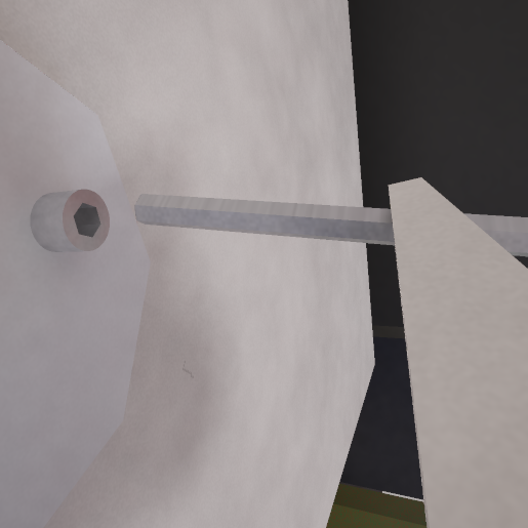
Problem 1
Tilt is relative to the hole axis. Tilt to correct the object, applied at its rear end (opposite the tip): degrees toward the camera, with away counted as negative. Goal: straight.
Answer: 9°

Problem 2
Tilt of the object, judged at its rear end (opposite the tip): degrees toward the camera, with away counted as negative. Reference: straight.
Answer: -9°

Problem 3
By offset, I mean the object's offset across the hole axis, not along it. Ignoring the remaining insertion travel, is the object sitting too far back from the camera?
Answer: Yes.

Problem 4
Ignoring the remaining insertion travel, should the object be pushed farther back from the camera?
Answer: No.

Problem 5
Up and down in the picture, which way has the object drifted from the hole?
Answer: Up

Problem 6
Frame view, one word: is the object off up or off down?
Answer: up

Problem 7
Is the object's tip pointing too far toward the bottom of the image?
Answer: No

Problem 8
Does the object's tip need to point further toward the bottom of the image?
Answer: Yes
